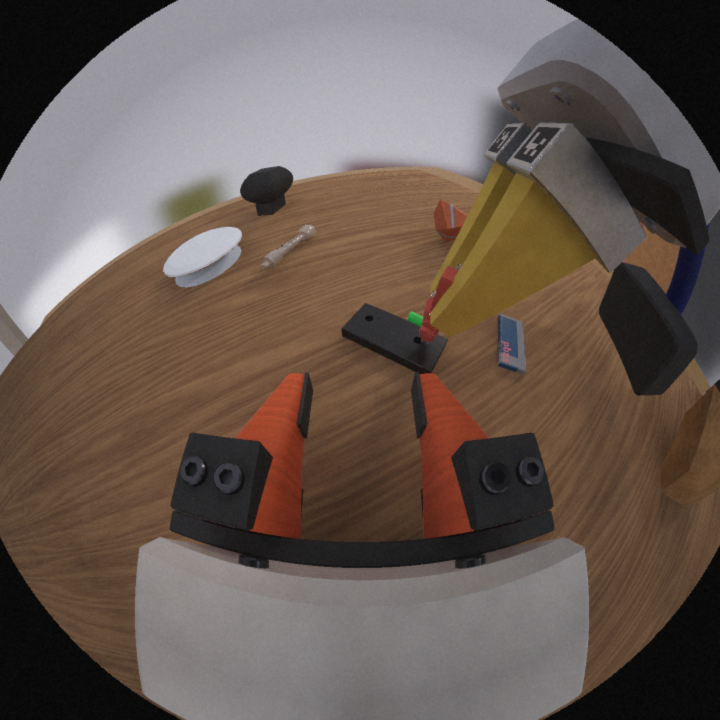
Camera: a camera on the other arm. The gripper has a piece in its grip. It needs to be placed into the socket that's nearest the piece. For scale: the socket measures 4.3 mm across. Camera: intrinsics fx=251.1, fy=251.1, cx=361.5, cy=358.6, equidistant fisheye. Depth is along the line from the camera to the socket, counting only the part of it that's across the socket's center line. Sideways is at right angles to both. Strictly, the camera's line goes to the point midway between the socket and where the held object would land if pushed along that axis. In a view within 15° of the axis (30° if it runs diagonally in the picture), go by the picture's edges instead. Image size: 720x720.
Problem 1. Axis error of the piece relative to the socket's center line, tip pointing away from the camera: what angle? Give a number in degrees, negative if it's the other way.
9
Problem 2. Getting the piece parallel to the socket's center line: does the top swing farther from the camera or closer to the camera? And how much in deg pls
Farther, 9°
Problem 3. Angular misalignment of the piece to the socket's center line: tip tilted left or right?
Left
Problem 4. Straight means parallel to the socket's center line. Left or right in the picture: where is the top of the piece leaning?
Right
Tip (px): (425, 341)
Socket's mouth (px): (417, 340)
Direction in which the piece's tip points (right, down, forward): [0.01, 0.45, 0.89]
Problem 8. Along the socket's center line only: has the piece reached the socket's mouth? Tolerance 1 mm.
Yes
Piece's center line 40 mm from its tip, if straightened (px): (444, 268)
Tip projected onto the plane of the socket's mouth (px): (425, 341)
